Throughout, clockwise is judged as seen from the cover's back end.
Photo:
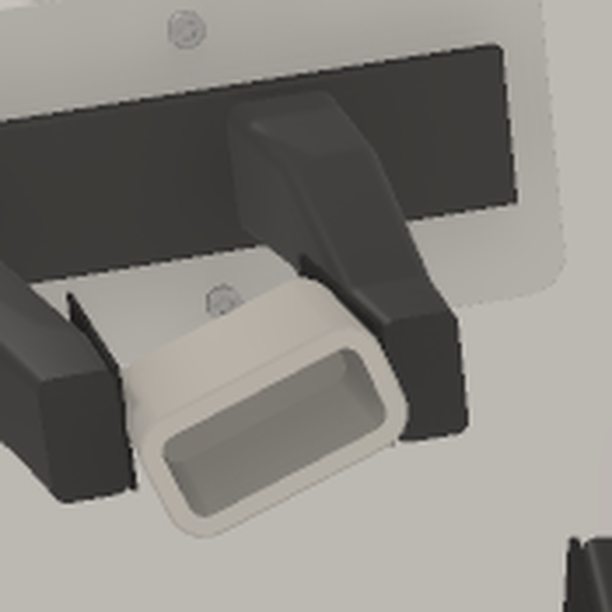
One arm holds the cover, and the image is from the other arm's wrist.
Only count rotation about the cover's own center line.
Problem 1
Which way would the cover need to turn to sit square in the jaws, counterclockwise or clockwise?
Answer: counterclockwise
